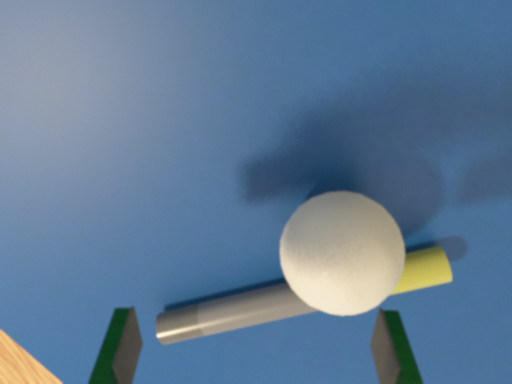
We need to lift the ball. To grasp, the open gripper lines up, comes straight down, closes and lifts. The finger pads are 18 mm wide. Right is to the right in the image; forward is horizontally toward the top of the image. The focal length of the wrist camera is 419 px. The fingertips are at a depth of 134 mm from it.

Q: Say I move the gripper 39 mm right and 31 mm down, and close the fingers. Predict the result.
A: It's held firmly, and lifts cleanly.
